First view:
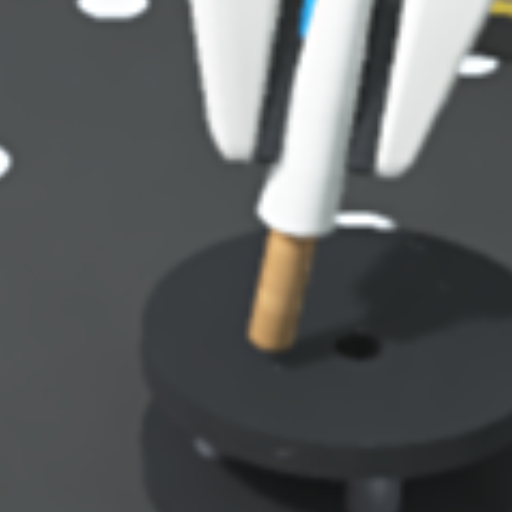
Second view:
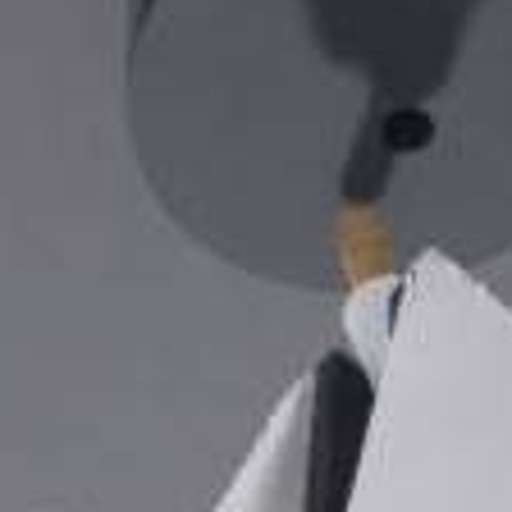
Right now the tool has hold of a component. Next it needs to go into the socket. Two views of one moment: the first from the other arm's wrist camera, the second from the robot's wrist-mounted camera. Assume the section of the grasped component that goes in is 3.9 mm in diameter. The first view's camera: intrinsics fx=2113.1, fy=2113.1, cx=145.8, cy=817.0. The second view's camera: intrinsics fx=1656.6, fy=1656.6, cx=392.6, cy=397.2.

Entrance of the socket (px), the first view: [358, 347]
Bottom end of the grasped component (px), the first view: [270, 338]
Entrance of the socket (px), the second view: [407, 130]
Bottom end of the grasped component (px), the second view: [358, 227]
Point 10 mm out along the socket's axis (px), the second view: [421, 208]
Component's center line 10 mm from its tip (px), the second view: [381, 296]
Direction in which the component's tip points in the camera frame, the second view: [-0.20, -0.61, 0.77]
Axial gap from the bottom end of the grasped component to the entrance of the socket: 2.5 mm
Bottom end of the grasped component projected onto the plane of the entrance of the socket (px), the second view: [355, 208]
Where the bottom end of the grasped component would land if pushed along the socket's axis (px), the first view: [269, 363]

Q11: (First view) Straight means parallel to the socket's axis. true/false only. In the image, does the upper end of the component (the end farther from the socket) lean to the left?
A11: false

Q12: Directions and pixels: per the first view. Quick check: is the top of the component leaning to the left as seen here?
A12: No.

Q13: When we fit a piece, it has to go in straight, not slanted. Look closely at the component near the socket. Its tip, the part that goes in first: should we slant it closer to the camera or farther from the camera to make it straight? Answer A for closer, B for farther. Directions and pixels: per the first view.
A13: B

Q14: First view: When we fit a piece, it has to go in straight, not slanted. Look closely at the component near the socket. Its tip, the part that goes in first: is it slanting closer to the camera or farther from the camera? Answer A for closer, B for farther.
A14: A

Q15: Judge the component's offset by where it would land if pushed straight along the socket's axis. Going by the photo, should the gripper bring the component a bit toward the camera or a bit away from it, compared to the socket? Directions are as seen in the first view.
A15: A bit away from the camera, 3.5 mm.

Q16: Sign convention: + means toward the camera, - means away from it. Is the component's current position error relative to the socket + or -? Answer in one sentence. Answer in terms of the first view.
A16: The error is +.
